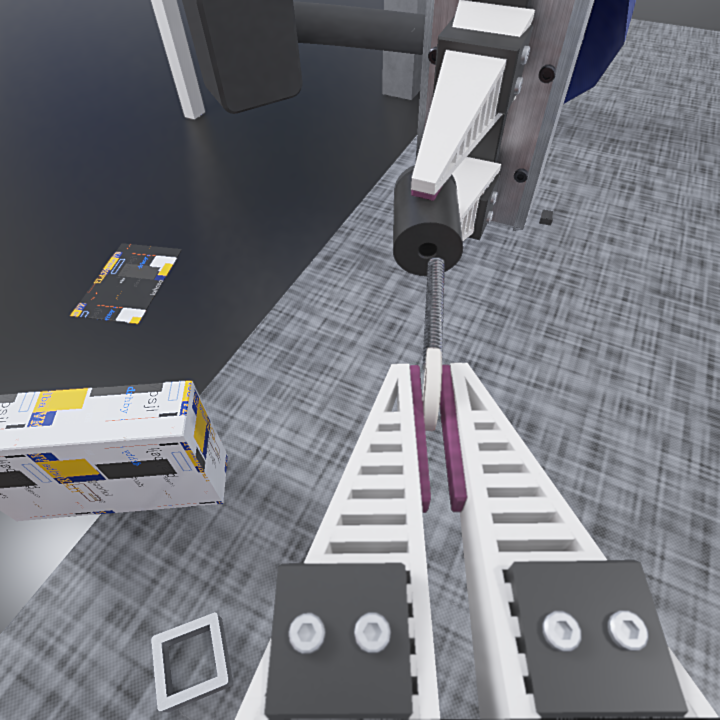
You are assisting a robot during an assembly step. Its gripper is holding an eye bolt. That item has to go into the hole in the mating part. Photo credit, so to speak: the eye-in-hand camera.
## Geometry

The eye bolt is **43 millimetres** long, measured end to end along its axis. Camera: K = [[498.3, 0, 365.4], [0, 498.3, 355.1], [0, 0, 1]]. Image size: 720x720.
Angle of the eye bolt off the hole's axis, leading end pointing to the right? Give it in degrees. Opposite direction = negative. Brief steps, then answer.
Leading end at x=436, y=263
30 mm back along its center line: x=432, y=367
If it were straight, that would be at x=442, y=367
The difference has a component of 10.2 px to the left
At about 5.11 px/mm, that's 10.2 / 5.11 = 2.0 mm
Its tail end leans asin(2.0 / 30) = 4° that way, so its leading end points to the right
So: 4
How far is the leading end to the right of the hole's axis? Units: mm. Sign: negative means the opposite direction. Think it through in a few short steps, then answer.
Leading end at x=436, y=263, hole at x=427, y=250
Gap along the axis ≈ 10.9 mm
Pushed straight in, it lands at x=434, y=233
Its miss has a component of 7.6 px to the right
Scale that way ≈ 4.02 px/mm
Offset = 7.6 / 4.02 = 1.9 mm
So: 1.9
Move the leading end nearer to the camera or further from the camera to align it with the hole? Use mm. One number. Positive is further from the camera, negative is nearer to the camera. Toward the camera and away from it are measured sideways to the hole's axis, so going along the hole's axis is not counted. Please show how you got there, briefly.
Leading end at x=436, y=263, hole at x=427, y=250
Gap along the axis ≈ 10.9 mm
Pushed straight in, it lands at x=434, y=233
Its miss has a component of 16.9 px nearer to the camera
Scale that way ≈ 3.11 px/mm
Offset = 16.9 / 3.11 = 5.4 mm
So: 5.4
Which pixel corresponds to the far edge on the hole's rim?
x=428, y=257
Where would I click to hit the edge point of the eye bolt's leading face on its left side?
x=427, y=263
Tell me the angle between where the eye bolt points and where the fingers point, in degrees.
7 degrees
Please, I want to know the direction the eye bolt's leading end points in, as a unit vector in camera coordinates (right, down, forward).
[0.11, -0.80, 0.59]
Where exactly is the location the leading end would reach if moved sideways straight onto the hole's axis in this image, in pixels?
x=429, y=280
